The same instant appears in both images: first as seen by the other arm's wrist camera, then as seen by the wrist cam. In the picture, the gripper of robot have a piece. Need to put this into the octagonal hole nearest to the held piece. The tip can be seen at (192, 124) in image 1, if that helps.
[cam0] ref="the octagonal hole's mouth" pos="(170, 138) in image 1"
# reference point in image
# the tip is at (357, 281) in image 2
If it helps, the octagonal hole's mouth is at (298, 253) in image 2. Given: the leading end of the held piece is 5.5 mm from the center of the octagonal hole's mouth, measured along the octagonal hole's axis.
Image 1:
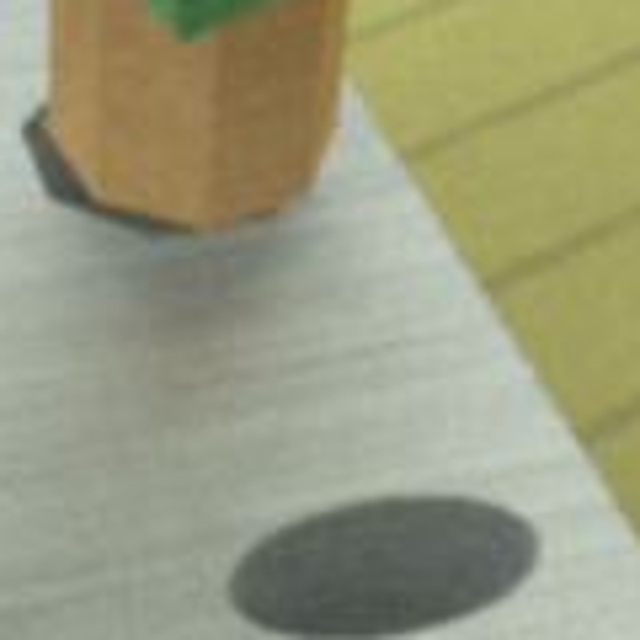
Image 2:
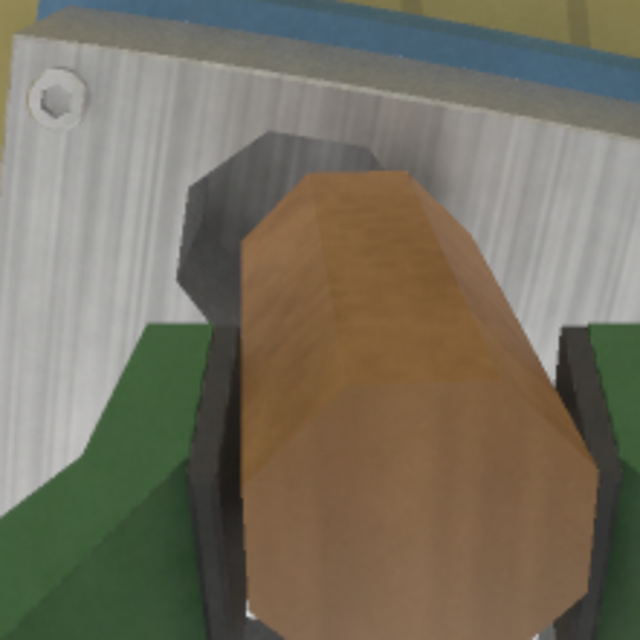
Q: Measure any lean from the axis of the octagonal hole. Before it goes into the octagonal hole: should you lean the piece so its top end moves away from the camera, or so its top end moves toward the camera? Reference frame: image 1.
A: away
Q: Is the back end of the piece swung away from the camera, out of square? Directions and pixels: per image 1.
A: No
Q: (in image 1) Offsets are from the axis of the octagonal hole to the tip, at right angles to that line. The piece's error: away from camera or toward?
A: Toward the camera.
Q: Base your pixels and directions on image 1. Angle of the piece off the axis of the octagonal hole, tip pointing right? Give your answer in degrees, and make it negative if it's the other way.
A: -1
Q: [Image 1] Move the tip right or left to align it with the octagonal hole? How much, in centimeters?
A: 0.18 cm left
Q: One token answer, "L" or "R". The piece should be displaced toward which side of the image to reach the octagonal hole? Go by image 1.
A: L
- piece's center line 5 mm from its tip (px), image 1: (195, 75)
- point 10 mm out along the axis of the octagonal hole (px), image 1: (172, 36)
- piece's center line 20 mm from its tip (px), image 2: (378, 366)
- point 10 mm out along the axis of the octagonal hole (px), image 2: (293, 286)
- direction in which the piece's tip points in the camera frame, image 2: [-0.09, -0.40, 0.91]
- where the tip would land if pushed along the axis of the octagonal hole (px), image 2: (357, 263)
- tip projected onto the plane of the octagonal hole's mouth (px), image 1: (192, 182)
